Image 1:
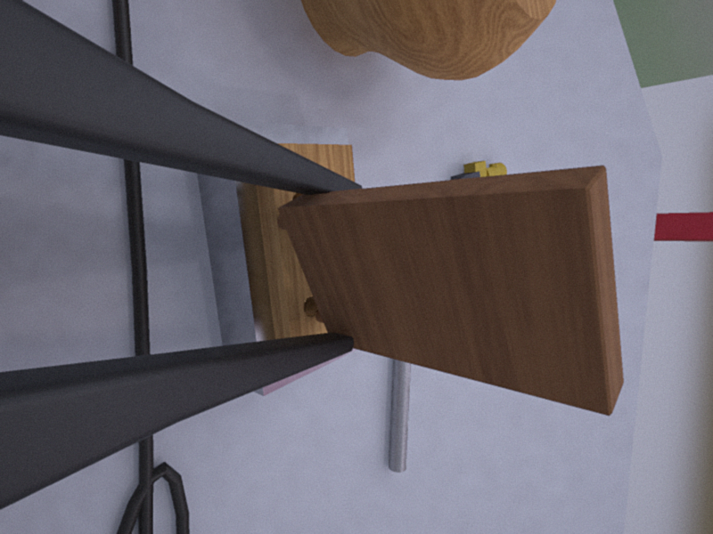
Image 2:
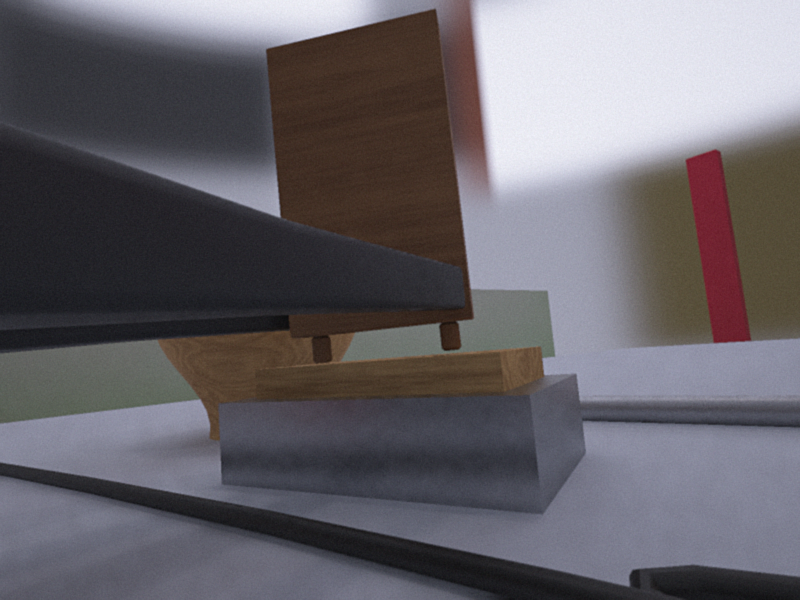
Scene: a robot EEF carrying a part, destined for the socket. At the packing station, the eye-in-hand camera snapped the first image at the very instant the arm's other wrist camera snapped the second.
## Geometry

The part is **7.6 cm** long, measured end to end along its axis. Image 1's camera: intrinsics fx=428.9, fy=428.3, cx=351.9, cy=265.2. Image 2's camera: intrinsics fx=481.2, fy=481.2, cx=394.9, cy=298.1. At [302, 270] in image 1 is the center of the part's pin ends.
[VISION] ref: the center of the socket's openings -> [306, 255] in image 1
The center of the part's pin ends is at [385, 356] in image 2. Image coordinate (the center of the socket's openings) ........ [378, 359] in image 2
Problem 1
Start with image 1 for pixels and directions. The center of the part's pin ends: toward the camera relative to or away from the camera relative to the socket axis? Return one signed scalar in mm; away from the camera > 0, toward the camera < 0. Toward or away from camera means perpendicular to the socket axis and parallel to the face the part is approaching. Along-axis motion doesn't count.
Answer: -1.8
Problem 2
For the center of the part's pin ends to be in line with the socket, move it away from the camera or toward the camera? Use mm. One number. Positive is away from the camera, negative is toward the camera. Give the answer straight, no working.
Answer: +1.8
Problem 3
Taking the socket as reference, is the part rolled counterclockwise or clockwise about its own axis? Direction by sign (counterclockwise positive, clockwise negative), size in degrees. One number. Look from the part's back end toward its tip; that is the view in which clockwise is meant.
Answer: +18
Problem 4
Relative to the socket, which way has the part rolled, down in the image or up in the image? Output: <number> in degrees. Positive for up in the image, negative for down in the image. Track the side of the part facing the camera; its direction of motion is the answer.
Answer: -18
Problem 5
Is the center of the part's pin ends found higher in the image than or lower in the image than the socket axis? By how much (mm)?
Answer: lower, 4.3 mm
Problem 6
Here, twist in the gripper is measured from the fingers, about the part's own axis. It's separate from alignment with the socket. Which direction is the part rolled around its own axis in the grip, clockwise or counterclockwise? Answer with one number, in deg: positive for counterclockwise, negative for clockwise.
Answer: +31
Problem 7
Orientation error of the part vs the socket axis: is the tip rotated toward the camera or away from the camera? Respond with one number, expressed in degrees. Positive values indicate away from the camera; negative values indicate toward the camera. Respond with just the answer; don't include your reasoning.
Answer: +2
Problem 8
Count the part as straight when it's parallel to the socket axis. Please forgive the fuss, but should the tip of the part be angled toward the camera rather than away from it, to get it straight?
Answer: Yes
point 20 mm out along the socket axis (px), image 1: [359, 258]
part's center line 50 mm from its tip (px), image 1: [462, 285]
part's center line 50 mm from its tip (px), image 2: [363, 143]
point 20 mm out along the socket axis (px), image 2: [372, 275]
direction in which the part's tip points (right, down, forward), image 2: [0.10, 0.99, -0.09]
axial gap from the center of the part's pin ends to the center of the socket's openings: 0.6 mm
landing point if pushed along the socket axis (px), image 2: [386, 359]
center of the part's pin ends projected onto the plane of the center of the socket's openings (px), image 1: [300, 270]
